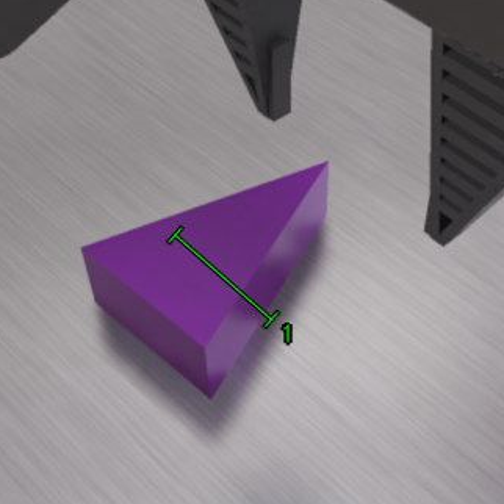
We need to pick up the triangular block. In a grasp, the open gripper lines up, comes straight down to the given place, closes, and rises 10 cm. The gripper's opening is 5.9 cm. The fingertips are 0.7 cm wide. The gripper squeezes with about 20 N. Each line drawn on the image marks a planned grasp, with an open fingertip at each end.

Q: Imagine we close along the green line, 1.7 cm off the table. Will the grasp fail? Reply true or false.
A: false
